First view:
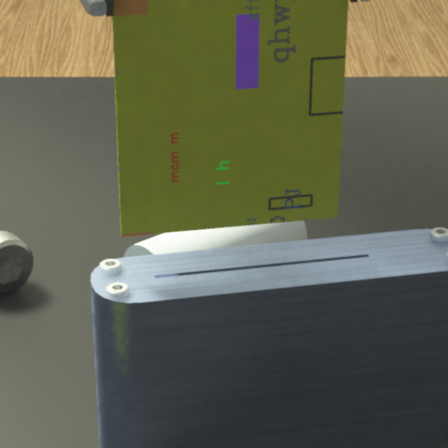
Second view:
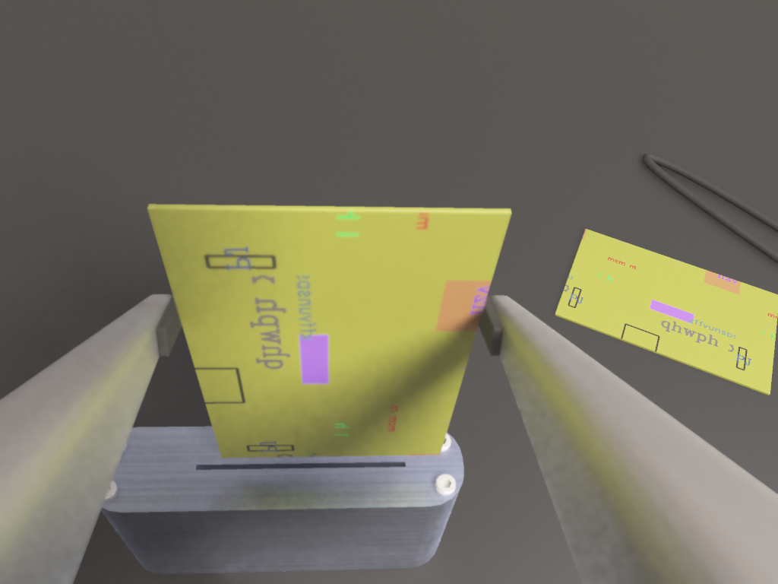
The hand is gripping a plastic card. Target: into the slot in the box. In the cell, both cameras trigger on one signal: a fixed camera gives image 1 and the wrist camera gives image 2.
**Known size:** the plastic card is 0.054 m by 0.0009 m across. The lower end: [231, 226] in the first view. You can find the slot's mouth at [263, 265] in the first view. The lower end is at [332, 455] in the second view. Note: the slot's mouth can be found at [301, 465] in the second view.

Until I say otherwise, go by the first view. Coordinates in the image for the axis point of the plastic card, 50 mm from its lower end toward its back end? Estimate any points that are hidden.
[232, 28]
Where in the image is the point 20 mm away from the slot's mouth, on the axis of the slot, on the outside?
[265, 192]
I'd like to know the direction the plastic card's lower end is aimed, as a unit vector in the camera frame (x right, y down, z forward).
[-0.02, 0.87, 0.49]
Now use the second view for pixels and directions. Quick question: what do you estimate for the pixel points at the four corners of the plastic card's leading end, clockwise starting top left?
[227, 454], [434, 452], [434, 455], [227, 458]
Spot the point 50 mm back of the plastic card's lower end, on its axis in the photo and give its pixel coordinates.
[332, 342]
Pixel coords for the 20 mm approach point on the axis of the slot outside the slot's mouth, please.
[299, 430]
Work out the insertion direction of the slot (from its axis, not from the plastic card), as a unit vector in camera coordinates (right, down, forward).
[-0.06, 0.61, 0.79]
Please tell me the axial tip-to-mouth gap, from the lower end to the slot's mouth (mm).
11 mm
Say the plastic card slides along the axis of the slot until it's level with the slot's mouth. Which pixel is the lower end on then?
[332, 472]
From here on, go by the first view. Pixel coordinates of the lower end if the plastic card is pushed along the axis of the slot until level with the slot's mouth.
[231, 265]
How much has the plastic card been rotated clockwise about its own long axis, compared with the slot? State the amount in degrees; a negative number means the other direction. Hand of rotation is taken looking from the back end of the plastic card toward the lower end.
0.0
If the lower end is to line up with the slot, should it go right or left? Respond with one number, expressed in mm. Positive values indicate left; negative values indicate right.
-8
